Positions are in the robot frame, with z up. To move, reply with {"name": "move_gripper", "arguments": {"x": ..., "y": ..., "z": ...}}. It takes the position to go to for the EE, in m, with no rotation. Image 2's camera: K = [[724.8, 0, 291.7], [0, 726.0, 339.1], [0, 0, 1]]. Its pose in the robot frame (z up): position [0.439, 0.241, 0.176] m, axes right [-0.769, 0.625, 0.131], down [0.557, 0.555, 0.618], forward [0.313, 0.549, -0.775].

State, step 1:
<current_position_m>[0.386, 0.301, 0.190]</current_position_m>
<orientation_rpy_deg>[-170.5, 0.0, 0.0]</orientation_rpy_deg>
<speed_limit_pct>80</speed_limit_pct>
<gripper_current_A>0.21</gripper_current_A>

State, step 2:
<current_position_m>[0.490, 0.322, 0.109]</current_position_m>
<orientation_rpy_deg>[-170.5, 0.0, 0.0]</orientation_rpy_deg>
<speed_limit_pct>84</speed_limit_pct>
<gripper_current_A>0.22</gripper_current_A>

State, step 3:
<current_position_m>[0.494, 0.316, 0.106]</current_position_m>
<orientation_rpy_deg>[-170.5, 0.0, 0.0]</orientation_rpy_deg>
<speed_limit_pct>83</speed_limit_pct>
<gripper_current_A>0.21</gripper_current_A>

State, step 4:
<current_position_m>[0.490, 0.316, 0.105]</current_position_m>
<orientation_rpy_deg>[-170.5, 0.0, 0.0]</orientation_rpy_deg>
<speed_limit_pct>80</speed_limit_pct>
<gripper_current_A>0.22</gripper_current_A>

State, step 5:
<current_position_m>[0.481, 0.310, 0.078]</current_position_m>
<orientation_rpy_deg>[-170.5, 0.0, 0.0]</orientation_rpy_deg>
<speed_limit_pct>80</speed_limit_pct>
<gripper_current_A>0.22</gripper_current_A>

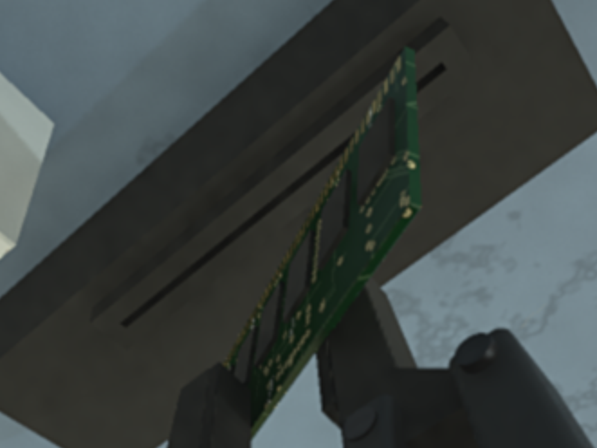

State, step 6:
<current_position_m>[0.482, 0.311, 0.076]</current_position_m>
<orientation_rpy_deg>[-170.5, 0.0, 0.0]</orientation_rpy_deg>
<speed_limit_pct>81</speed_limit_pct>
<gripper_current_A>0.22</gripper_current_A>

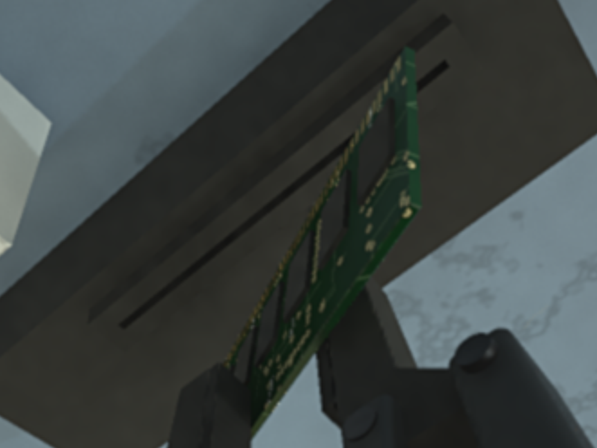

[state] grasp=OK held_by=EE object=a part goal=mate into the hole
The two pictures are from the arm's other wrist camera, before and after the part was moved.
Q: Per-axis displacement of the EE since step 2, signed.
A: [-0.008, -0.011, -0.033]

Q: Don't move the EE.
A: {"name": "move_gripper", "arguments": {"x": 0.482, "y": 0.311, "z": 0.076}}

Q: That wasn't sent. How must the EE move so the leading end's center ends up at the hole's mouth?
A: {"name": "move_gripper", "arguments": {"x": 0.484, "y": 0.308, "z": 0.063}}
